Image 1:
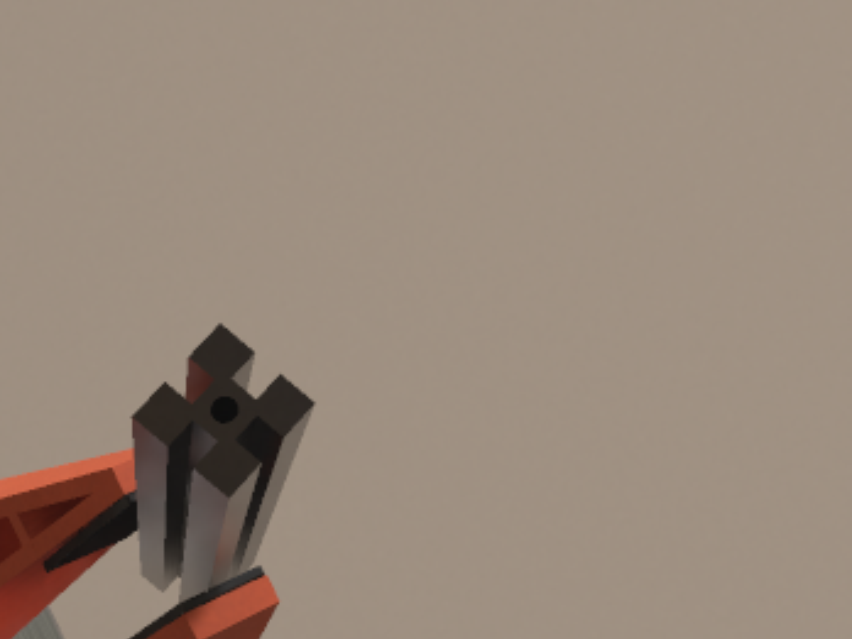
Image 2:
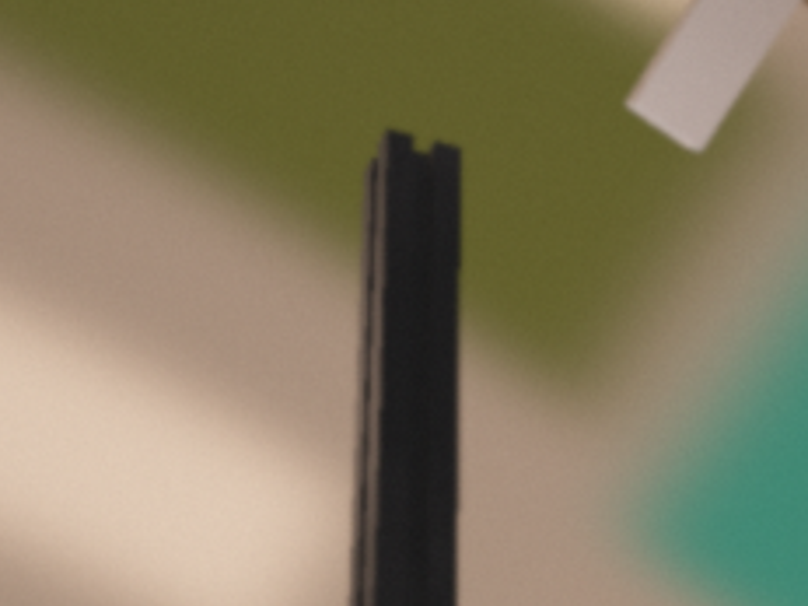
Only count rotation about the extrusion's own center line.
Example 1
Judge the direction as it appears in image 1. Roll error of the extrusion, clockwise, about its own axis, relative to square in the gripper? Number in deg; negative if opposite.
-22
